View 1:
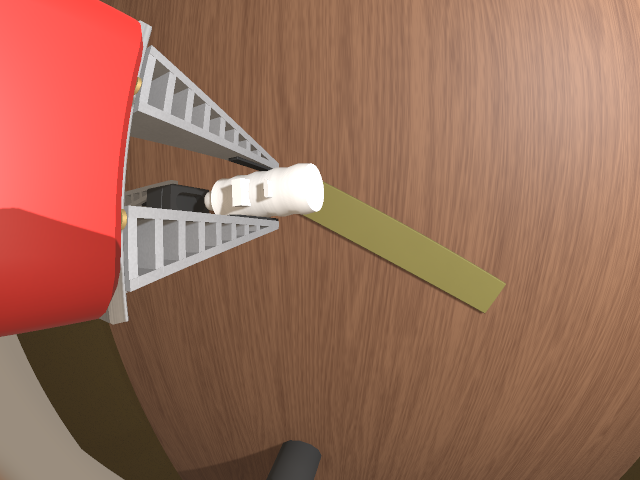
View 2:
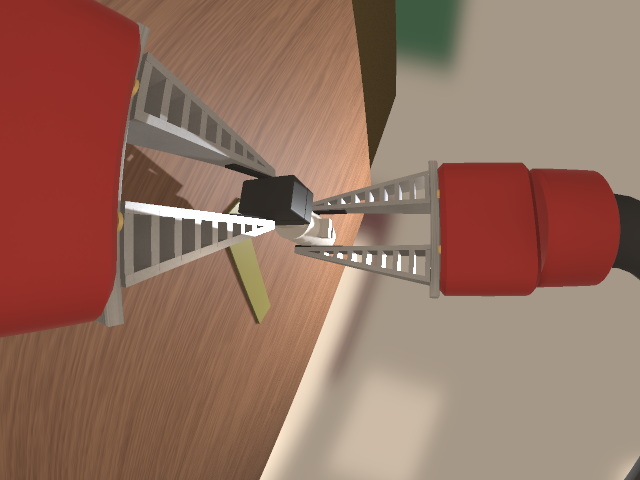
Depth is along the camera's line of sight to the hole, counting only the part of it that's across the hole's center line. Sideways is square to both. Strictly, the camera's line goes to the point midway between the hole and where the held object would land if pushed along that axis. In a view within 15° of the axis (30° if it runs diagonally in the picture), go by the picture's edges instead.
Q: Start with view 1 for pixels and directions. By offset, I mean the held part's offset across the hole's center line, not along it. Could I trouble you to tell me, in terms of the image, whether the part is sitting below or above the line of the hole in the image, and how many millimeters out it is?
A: Below, 1 mm

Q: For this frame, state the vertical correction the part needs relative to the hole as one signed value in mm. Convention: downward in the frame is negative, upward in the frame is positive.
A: +1 mm

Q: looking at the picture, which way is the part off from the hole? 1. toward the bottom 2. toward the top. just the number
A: 1

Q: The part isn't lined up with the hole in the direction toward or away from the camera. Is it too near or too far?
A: Too far

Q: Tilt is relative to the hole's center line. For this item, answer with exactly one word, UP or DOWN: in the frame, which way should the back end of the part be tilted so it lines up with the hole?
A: DOWN
